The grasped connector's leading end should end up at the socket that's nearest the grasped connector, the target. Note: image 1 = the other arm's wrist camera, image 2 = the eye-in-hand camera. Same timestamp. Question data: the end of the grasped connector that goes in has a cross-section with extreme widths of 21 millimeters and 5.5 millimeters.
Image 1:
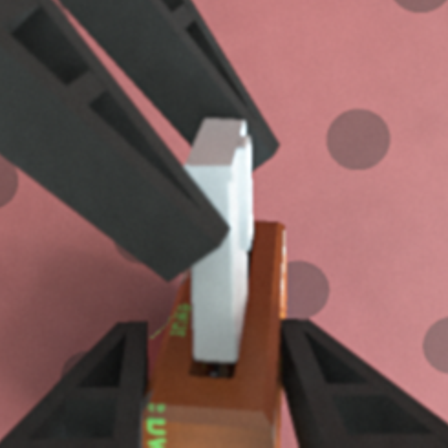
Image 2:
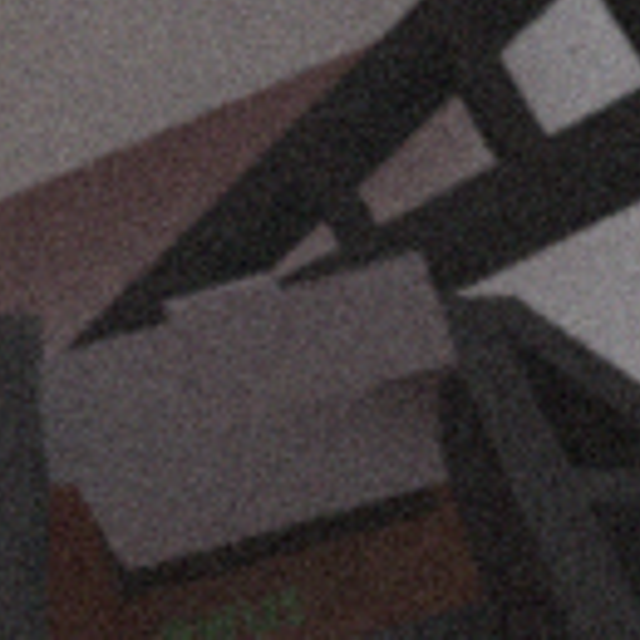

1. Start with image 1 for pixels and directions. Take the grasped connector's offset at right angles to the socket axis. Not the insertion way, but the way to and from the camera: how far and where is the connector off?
1 mm too close to the camera
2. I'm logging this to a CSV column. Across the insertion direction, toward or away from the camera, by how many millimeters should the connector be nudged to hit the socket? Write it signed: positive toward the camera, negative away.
-1
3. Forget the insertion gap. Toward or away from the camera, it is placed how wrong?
Too much toward the camera
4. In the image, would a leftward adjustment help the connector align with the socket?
Yes
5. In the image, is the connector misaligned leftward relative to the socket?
No
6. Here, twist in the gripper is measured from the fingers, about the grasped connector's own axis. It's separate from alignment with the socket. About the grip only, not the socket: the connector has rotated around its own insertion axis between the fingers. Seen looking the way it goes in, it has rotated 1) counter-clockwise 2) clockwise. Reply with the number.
1
